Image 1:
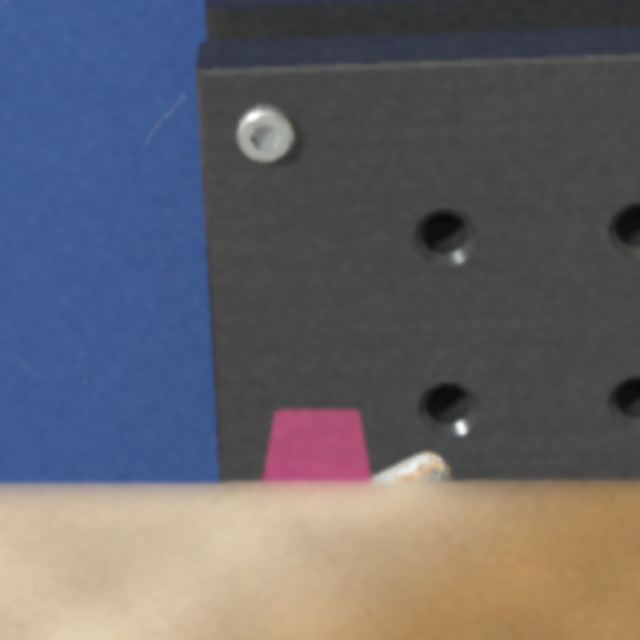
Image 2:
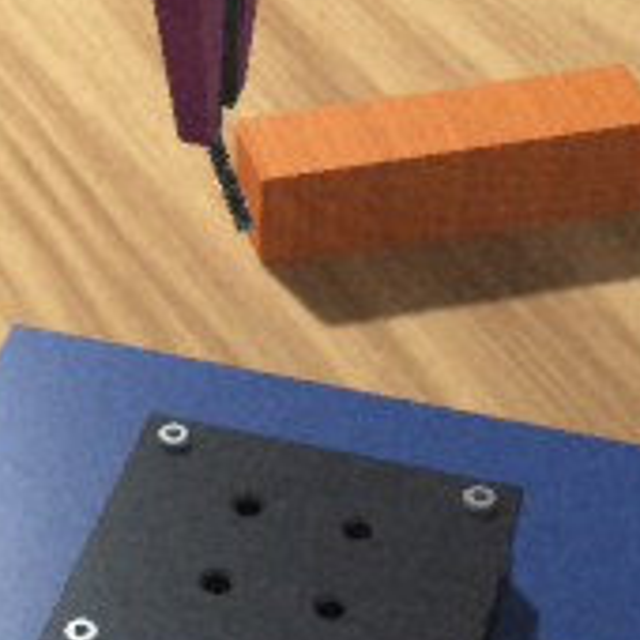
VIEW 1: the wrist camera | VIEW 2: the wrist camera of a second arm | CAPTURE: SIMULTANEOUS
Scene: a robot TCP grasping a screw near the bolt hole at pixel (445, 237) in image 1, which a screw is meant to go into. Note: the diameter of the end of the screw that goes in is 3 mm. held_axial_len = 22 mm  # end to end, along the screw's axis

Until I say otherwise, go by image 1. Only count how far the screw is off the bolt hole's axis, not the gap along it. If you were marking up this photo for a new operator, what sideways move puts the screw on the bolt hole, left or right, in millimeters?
Right, 3 mm
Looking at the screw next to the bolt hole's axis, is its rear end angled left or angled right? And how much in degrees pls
Hard to tell from this view: somewhere between 53 deg left and 21 deg left. I'd look again from closer, or from another side.
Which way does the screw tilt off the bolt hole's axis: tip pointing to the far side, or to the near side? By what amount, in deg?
Hard to tell from this view: probably between 2 deg to the far side and 37 deg to the far side. A closer look or another angle would help.
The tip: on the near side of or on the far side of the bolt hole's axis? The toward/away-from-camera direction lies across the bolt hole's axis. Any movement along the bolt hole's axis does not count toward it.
Near side
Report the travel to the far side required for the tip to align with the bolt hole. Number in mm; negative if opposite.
7
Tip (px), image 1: (430,476)
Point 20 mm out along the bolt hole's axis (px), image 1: (461,367)
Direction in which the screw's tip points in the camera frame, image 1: [0.47, 0.07, 0.88]
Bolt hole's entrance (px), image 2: (248,504)
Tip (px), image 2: (246,229)
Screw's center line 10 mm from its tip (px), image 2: (220,159)
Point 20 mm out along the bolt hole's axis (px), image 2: (251,399)
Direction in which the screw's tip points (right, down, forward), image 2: [0.36, 0.91, 0.19]
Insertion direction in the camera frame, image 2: [0.04, 0.75, 0.66]
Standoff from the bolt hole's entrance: 44 mm
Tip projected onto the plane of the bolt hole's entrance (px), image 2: (240,468)
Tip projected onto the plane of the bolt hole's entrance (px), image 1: (403,161)
